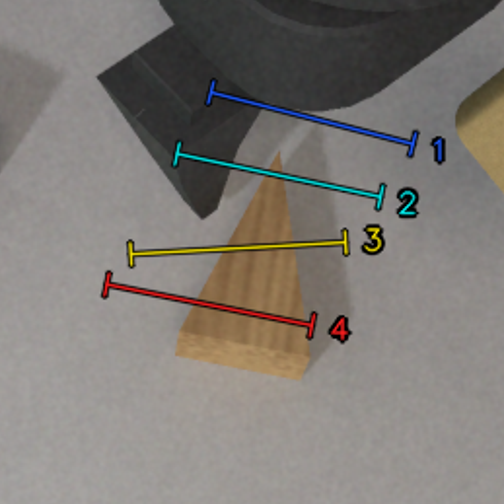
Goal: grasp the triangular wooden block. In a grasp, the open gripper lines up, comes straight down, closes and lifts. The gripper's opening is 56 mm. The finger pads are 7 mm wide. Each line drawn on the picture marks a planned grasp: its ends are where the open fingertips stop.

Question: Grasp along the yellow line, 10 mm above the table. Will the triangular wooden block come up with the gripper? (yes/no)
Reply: yes
